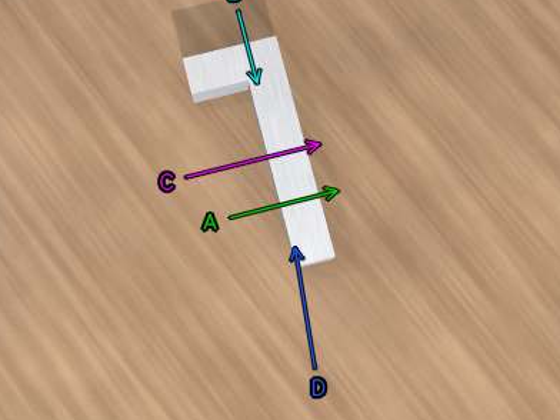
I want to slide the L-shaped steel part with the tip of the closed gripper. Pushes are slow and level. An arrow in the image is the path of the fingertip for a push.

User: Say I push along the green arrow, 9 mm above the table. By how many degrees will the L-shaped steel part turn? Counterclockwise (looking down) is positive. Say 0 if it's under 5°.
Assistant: 32
